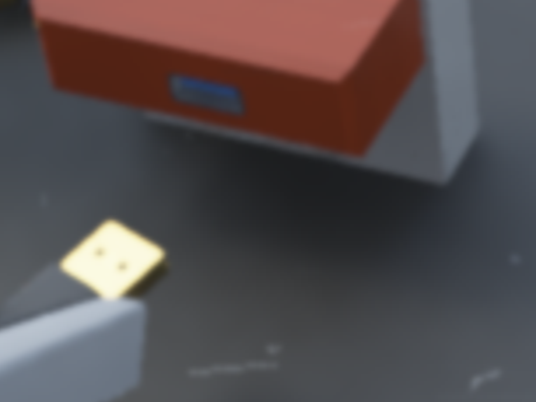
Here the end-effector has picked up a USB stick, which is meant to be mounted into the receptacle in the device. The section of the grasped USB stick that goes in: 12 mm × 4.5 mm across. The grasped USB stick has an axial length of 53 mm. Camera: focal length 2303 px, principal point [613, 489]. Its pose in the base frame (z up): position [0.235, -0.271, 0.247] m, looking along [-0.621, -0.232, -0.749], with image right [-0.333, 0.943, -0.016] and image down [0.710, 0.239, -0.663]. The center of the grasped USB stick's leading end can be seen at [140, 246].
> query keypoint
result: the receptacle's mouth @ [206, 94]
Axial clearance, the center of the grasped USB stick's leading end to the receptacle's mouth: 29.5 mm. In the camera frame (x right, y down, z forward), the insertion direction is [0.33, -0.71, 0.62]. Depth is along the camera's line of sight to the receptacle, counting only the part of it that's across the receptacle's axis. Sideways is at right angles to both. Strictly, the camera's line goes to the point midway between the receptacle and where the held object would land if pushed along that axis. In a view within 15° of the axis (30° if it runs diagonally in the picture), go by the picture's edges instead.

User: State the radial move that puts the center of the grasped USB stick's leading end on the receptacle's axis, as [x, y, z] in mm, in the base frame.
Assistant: [0.0, -1.8, 7.2]
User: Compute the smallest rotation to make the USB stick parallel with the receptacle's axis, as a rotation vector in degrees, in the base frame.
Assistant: [0, -8, 19]
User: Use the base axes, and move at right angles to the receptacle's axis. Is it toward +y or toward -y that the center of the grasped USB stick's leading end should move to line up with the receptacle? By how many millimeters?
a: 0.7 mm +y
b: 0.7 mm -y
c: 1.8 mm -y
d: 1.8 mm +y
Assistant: c
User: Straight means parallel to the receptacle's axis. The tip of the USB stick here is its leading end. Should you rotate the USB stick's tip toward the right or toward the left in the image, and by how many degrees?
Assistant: Toward the left, 11°
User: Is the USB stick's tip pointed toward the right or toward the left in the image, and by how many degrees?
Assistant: Toward the right, 11°
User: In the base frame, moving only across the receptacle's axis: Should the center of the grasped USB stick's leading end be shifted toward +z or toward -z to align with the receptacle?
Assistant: +z
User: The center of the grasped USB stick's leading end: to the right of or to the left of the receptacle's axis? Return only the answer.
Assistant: right
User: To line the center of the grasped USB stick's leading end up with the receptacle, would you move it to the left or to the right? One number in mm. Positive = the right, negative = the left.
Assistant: -5.6
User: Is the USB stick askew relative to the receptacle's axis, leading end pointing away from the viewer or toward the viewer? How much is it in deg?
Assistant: toward, 17 deg
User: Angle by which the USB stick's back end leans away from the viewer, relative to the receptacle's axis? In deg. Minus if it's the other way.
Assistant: 17
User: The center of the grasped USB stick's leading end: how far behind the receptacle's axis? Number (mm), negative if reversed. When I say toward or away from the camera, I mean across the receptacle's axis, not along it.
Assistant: 4.9
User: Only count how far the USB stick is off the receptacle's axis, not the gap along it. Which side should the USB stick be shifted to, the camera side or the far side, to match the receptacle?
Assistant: The camera side, 4.9 mm.
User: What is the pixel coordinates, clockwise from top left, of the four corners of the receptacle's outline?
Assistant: [170, 75], [238, 90], [242, 113], [174, 98]
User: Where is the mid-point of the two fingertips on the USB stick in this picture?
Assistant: [38, 322]
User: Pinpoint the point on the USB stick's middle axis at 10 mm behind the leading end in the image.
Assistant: [95, 286]
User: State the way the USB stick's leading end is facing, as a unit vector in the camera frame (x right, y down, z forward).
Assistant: [0.62, -0.67, 0.41]
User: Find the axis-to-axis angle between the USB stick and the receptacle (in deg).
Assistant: 21 deg
